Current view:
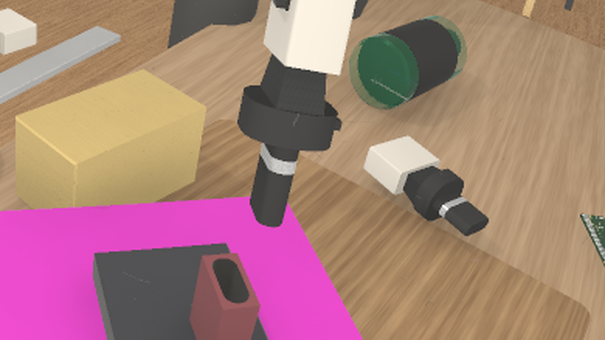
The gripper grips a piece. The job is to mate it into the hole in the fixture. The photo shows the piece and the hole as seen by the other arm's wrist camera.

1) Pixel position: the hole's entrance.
(230, 280)
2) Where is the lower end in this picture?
(265, 213)
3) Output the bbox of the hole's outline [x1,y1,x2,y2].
[212, 258, 249, 303]
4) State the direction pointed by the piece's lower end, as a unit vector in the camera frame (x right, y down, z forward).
[-0.16, 0.95, 0.28]
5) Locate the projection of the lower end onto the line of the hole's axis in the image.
(247, 207)
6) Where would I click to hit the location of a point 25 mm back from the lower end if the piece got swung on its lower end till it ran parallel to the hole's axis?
(283, 138)
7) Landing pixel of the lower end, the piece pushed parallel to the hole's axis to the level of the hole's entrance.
(246, 286)
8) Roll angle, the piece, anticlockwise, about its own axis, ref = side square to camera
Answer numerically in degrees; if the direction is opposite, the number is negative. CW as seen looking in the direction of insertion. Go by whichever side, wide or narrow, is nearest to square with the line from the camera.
15
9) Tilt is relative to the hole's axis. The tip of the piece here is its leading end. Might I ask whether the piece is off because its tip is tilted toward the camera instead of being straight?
Yes
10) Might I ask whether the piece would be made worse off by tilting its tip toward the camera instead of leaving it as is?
Yes
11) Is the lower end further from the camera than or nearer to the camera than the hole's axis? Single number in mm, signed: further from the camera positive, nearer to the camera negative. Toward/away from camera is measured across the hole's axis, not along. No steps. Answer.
-1.0
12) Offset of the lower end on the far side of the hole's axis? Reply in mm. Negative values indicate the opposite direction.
-1.0
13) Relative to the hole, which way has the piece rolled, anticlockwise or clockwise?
clockwise
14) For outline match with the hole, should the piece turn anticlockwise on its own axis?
yes
